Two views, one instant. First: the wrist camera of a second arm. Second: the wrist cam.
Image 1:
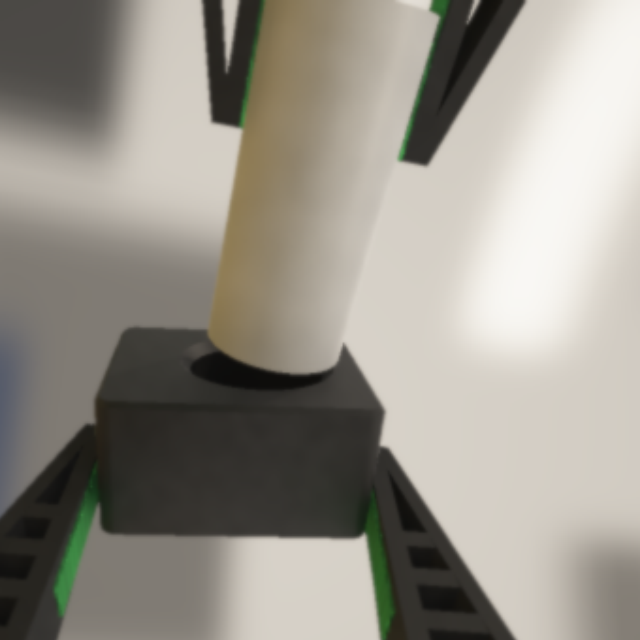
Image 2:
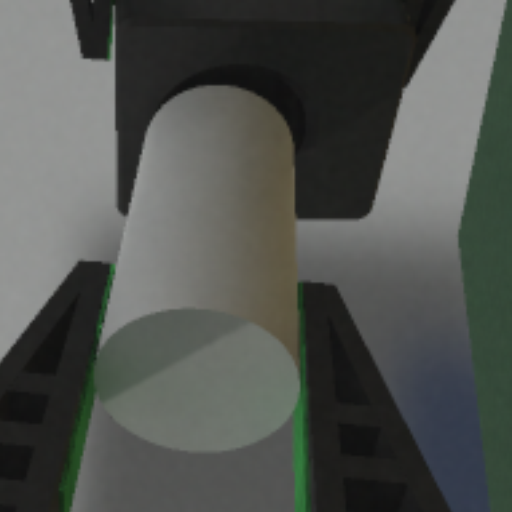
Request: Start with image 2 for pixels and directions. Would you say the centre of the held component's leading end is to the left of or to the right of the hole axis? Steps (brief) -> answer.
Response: Tip at (218, 152), hole at (234, 137)
Gap along the axis ≈ 4.0 mm
Pushed straight in, it lands at (217, 138)
Its miss has a component of 16.9 px to the left
Scale that way ≈ 5.66 px/mm
Offset = 16.9 / 5.66 = 3.0 mm
Final answer: left
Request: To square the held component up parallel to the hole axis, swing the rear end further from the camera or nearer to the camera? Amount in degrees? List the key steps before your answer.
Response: If it were straight, the held component would be seen about 38° from end-on
It's seen about 31° from end-on
Its rear end leans 38 - 31 = 7° nearer to the camera, so its tip points further from the camera
Final answer: 7° further
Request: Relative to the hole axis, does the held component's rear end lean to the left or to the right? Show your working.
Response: Tip at (218, 152)
50 mm back along its center line: (199, 353)
If it were straight, that would be at (244, 380)
The difference has a component of 40.1 px to the left
At about 7.56 px/mm, that's 40.1 / 7.56 = 5.3 mm
Its rear end leans asin(5.3 / 50) = 6° that way, so its tip points to the right
Final answer: left
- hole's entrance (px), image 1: (256, 360)
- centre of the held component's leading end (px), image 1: (273, 341)
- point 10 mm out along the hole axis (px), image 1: (260, 311)
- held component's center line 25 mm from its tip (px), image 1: (303, 211)
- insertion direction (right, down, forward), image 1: [-0.05, 0.90, 0.44]
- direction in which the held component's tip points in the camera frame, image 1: [-0.18, 0.84, 0.51]
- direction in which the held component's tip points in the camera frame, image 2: [0.07, -0.63, 0.77]
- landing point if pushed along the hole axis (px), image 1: (272, 361)
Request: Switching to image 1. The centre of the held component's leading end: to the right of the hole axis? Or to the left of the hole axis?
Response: right
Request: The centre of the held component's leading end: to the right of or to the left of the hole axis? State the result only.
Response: right
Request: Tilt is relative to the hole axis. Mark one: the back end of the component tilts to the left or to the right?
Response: right
